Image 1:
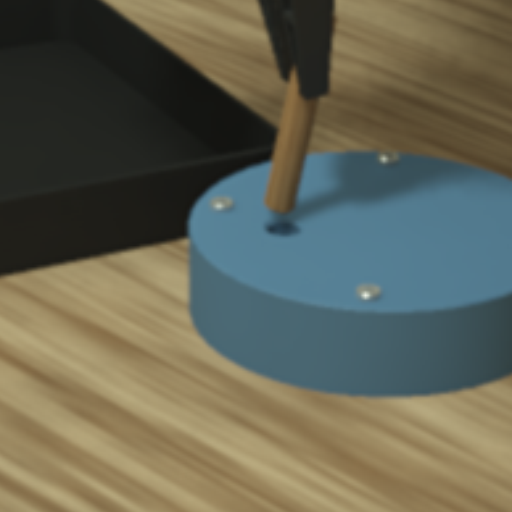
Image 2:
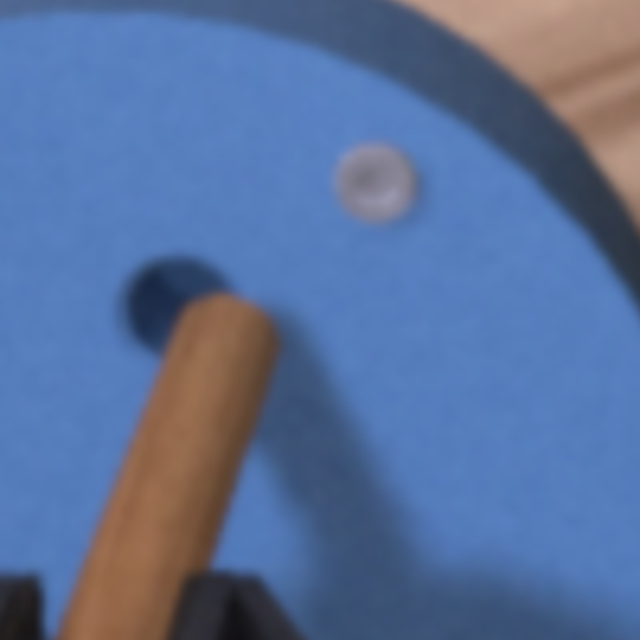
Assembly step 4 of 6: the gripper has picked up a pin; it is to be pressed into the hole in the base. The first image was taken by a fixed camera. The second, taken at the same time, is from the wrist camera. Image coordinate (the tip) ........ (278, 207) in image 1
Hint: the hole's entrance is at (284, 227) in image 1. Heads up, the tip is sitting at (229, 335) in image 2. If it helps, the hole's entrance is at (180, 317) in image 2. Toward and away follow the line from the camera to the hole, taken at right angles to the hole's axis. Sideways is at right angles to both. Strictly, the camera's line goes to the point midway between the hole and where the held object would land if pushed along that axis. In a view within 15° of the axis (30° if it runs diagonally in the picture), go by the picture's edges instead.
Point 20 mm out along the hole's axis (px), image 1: (285, 160)
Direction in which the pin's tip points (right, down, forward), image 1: [-0.23, 0.87, 0.45]
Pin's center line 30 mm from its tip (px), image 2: (149, 560)
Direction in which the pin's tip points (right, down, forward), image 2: [0.11, -0.67, 0.73]
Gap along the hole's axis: 0.0038 m
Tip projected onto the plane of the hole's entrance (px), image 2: (235, 317)
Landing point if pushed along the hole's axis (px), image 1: (278, 220)
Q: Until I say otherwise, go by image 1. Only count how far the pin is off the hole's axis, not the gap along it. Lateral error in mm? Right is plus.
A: -1.6 mm
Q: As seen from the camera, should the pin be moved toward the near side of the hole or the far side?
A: near
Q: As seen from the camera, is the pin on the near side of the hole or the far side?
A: far
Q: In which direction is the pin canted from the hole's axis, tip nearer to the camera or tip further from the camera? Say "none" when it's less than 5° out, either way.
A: none
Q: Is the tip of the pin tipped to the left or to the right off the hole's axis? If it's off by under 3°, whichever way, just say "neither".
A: Left
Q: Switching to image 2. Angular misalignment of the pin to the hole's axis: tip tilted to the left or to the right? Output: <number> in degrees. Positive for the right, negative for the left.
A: 0
